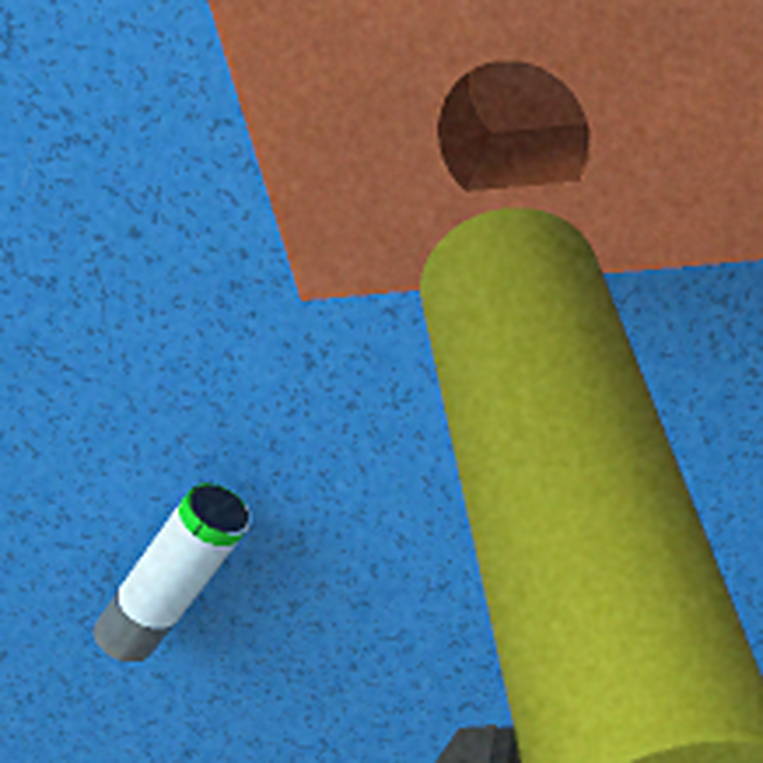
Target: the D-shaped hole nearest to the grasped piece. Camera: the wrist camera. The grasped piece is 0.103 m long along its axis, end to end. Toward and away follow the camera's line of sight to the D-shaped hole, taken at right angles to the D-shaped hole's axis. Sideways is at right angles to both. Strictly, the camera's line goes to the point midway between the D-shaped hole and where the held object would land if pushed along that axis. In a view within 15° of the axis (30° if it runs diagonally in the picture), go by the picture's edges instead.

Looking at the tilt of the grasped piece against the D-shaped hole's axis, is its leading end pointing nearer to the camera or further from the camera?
nearer

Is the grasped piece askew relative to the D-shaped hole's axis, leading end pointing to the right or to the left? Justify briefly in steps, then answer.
Leading end at [510, 285]
50 mm back along its center line: [573, 491]
If it were straight, that would be at [465, 439]
The difference has a component of 121.7 px to the right
At about 7.33 px/mm, that's 121.7 / 7.33 = 16.6 mm
Its tail end leans asin(16.6 / 50) = 19° that way, so its leading end points to the left
Answer: left

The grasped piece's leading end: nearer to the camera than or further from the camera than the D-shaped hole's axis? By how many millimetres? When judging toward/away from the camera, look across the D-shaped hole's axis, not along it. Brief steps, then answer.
Leading end at [510, 285], D-shaped hole at [514, 140]
Gap along the axis ≈ 81.4 mm
Pushed straight in, it lands at [555, 135]
Its miss has a component of 19.8 px nearer to the camera
Scale that way ≈ 4.37 px/mm
Offset = 19.8 / 4.37 = 4.5 mm
Answer: 4.5 mm nearer
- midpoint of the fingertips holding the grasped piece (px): [654, 732]
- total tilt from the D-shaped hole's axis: 20°
